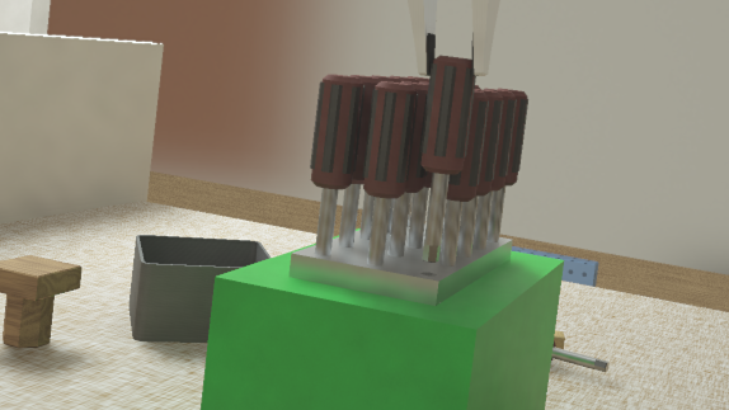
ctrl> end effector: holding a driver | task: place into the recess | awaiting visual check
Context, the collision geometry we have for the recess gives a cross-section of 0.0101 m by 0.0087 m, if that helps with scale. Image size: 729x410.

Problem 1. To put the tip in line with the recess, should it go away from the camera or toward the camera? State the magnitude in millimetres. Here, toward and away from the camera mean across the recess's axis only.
Unclear from this view: somewhere between 10 mm toward and 5 mm away. A closer look or another angle would help.
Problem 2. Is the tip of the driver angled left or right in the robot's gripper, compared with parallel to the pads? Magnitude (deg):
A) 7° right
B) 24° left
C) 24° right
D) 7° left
D
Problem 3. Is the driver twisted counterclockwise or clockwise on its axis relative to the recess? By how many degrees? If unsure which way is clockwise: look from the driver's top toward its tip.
Can't tell exactly from this view: probably between 10° clockwise and 26° counterclockwise. I'd look again from closer, or from another side.
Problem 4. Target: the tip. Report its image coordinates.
[430, 261]
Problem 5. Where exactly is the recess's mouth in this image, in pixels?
[429, 274]
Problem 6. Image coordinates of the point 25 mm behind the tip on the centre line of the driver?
[435, 218]
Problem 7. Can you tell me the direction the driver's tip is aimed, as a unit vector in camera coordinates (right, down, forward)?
[-0.12, 0.99, 0.06]
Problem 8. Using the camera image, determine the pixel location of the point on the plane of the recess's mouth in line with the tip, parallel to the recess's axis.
[428, 274]
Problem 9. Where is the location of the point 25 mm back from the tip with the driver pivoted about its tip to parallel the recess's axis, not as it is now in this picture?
[435, 218]
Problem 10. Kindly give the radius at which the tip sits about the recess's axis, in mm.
0
